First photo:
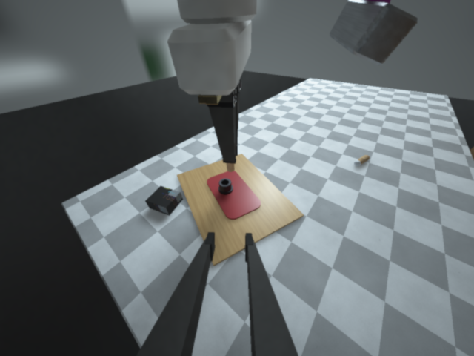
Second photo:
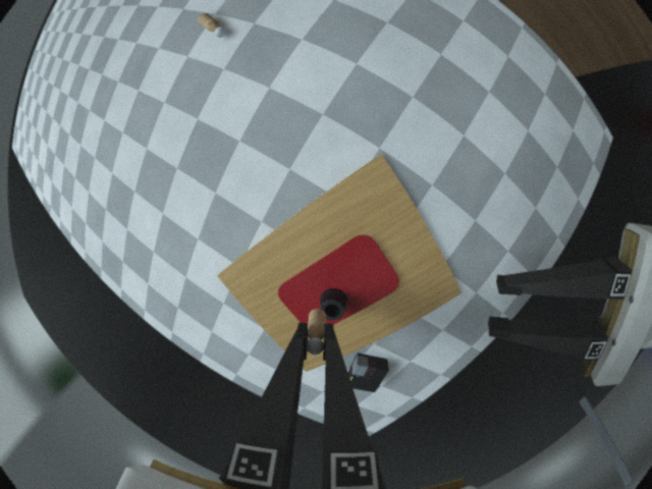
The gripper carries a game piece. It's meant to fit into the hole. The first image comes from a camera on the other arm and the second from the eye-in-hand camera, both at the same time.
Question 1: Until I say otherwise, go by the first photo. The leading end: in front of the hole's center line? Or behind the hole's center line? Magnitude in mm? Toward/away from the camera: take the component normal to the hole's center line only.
Behind, 6.8 mm
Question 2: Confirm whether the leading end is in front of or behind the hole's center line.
Behind
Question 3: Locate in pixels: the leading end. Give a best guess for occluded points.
(230, 169)
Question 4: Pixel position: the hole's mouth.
(225, 182)
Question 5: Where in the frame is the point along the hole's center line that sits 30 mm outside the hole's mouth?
(223, 167)
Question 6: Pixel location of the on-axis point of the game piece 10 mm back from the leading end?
(230, 164)
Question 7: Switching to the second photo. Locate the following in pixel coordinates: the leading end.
(317, 315)
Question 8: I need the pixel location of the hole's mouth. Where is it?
(332, 310)
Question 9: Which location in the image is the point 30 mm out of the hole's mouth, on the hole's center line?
(328, 334)
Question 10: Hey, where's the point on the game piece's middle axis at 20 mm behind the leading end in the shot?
(316, 332)
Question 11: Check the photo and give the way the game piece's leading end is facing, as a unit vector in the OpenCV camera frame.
[0.02, -0.32, 0.95]
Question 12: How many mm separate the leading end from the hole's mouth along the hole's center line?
19.8 mm
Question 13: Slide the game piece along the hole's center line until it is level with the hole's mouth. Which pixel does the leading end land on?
(321, 301)
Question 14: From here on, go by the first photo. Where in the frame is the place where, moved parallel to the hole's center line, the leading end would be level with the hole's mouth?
(231, 178)
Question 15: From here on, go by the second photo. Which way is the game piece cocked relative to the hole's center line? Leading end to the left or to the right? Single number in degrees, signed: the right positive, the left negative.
-5
